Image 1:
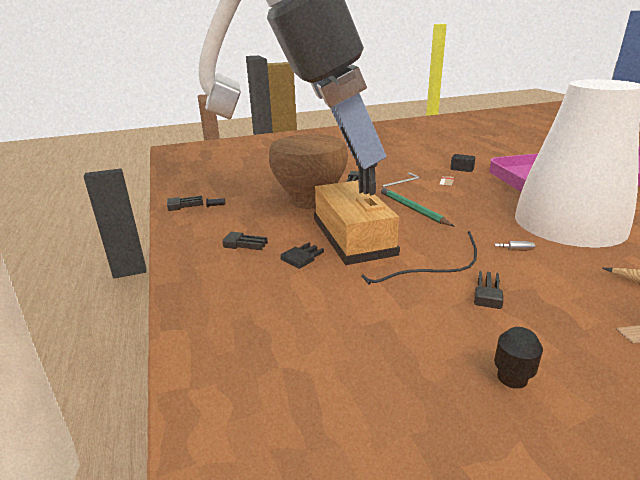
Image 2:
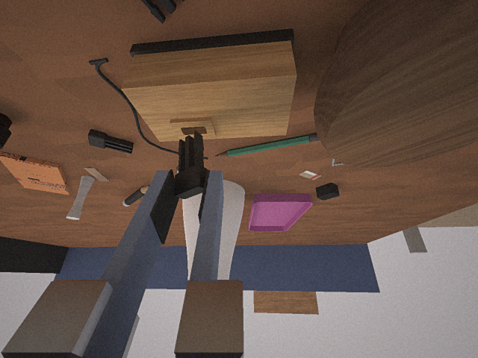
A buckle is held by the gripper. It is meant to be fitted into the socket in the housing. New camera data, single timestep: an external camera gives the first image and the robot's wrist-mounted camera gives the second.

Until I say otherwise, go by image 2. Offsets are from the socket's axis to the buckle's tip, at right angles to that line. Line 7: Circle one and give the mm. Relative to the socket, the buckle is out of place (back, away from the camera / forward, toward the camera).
Forward, toward the camera, 3 mm
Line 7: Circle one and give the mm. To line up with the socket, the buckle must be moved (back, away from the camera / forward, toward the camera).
Back, away from the camera, 3 mm
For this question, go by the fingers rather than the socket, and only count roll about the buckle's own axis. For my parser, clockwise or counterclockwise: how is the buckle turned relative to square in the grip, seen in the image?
counterclockwise
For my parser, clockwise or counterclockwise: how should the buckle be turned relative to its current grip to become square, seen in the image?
clockwise
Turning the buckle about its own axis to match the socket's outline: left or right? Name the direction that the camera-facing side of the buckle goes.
Right
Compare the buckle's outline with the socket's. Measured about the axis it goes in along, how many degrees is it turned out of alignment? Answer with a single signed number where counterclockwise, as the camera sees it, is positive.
+26 degrees
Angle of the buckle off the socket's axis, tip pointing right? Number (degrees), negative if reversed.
-7
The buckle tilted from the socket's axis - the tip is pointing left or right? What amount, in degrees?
Left, 7°
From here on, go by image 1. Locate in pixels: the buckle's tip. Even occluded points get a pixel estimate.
(367, 193)
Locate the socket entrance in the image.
(370, 201)
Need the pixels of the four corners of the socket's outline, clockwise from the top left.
(363, 199), (370, 198), (377, 204), (370, 206)
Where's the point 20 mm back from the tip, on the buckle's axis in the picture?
(366, 173)
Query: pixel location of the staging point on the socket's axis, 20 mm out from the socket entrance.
(370, 182)
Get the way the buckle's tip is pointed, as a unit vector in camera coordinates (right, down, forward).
[0.06, 0.93, 0.36]
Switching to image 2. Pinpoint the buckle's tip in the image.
(190, 138)
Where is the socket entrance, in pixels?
(194, 130)
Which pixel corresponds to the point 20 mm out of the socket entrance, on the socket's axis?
(190, 153)
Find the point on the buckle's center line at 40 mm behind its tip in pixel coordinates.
(191, 189)
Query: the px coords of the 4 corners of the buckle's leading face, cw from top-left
(179, 140), (195, 130), (202, 136), (186, 144)
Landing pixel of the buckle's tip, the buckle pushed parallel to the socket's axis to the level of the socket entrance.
(192, 127)
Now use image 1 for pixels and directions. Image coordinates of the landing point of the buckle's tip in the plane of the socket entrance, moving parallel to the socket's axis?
(367, 202)
